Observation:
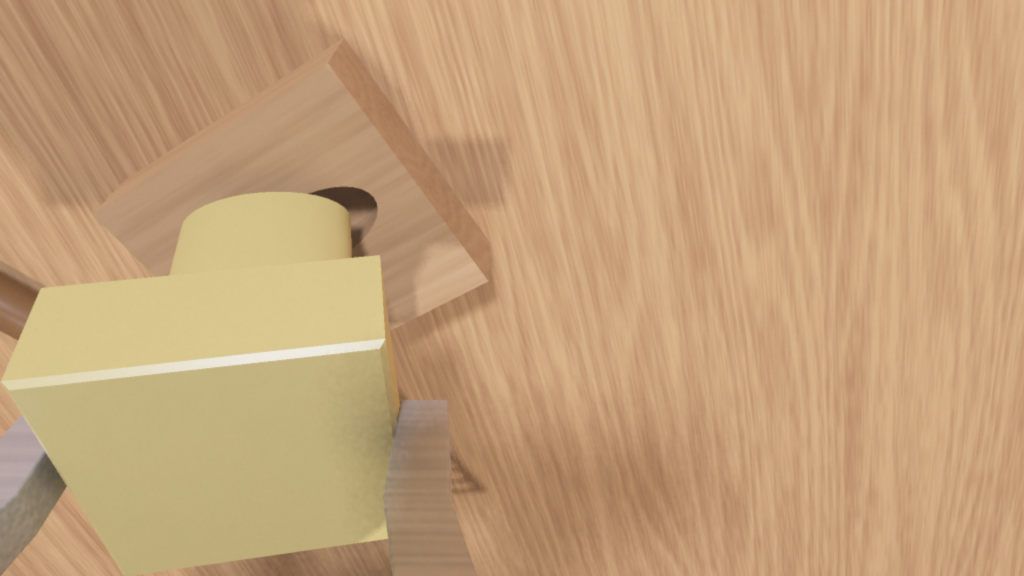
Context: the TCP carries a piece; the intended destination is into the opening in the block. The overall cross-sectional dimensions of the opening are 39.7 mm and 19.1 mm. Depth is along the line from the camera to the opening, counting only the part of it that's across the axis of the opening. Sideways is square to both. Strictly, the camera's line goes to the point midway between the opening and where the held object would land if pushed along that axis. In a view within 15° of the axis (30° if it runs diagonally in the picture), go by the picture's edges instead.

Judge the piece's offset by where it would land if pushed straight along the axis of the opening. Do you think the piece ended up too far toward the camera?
Yes

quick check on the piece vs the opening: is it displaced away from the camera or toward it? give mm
toward the camera, 1.2 mm

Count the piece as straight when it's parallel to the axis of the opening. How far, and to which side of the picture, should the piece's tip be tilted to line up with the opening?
12° to the right

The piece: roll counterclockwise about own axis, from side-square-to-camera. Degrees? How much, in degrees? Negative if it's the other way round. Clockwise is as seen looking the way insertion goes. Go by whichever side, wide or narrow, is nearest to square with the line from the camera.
16

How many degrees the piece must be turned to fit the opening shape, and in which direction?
31° counterclockwise

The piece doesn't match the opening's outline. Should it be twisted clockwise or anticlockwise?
anticlockwise

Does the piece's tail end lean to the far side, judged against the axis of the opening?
Yes

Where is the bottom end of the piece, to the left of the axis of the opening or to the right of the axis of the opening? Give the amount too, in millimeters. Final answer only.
10.1 mm left

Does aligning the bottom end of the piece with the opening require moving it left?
No
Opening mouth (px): x=310, y=233
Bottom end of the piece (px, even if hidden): x=267, y=222
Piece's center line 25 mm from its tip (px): x=260, y=290
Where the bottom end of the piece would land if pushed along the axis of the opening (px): x=273, y=211
